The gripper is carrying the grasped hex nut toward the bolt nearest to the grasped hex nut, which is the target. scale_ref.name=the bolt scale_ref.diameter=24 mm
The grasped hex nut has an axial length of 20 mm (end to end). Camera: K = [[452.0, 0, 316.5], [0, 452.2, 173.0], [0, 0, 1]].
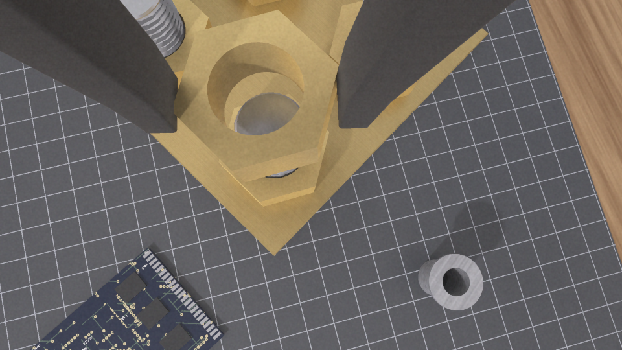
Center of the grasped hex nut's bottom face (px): (265, 111)
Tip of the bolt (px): (270, 125)
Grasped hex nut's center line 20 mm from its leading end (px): (255, 88)
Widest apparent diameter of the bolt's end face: 68 px
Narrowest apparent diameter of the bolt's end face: 65 px
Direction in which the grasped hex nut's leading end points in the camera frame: [0.02, 0.16, 0.99]
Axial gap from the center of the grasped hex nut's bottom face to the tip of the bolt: 10.1 mm
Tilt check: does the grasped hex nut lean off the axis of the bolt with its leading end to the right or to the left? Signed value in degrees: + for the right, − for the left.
3.8
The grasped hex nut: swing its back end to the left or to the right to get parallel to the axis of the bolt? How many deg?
Right, 3.8 deg
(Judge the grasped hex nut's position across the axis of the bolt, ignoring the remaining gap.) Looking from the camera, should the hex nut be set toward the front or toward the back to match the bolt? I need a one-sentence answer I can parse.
It should be set toward the front.
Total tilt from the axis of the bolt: 3.8 deg
